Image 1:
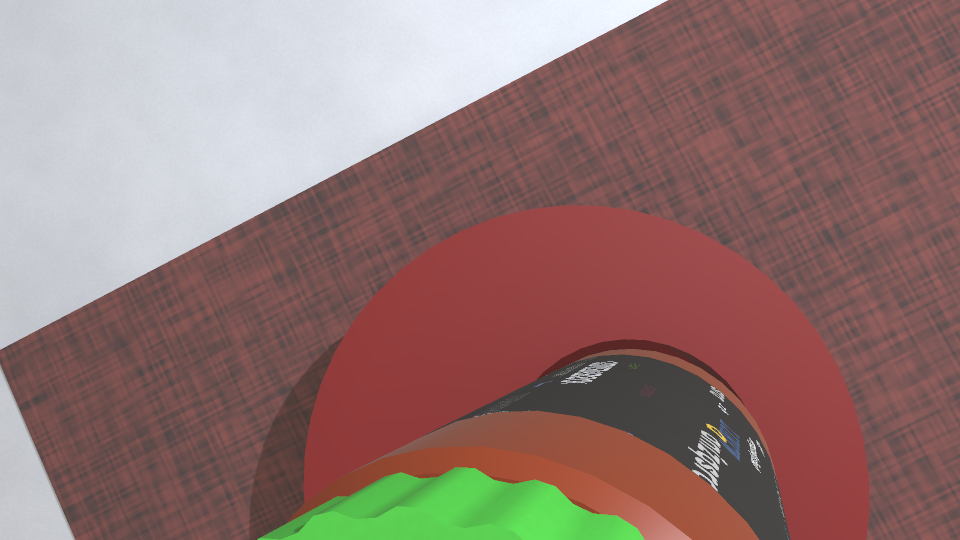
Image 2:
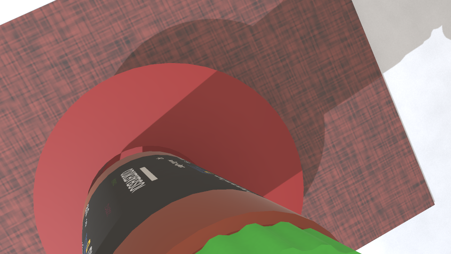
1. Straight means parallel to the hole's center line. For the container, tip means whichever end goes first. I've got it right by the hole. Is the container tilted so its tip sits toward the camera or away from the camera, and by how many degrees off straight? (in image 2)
Tip away from the camera, 6°
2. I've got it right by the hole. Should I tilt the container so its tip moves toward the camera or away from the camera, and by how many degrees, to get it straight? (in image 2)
Tip toward the camera, 6°
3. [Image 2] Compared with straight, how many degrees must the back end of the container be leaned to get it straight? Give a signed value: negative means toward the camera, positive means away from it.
+6°
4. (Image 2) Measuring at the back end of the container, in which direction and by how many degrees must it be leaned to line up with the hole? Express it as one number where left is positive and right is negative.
+14°
